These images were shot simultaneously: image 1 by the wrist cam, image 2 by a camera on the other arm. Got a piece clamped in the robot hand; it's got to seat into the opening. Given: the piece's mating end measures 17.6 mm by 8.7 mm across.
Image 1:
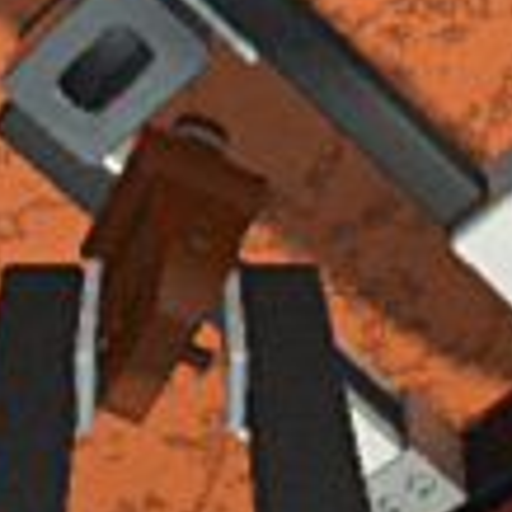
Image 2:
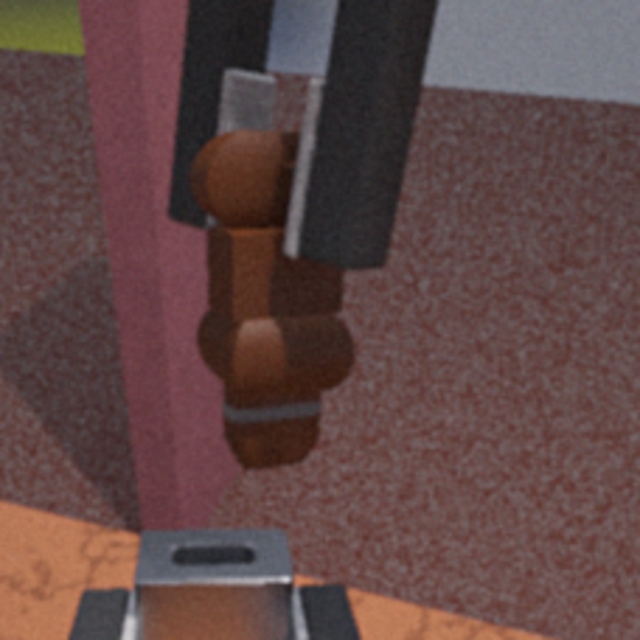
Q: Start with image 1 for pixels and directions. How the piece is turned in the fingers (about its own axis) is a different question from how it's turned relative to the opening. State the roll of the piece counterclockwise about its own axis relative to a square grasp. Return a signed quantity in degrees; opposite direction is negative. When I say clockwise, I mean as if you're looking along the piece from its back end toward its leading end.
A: -25
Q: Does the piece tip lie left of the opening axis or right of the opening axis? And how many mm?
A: Right, 16.1 mm
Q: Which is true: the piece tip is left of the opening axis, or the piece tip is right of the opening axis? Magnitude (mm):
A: Right, 16.1 mm
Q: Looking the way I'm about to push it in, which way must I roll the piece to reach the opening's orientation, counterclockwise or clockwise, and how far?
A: Clockwise, 18°.
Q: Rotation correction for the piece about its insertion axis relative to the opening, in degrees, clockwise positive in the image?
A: +18
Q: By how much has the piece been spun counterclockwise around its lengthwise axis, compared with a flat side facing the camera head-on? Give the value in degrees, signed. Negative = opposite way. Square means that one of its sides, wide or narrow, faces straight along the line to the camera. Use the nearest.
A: -17
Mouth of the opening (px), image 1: (103, 71)
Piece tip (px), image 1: (185, 147)
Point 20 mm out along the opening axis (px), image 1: (87, 124)
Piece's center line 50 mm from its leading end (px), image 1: (154, 332)
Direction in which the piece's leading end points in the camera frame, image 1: [0.05, -0.44, 0.89]
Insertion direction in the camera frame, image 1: [0.05, -0.44, 0.89]
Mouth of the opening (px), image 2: (213, 553)
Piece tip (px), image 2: (271, 461)
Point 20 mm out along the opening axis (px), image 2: (212, 465)
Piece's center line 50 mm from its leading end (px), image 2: (276, 176)
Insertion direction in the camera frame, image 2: [0.00, 0.91, 0.42]
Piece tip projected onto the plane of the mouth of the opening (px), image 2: (269, 581)
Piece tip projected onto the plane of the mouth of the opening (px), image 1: (197, 77)
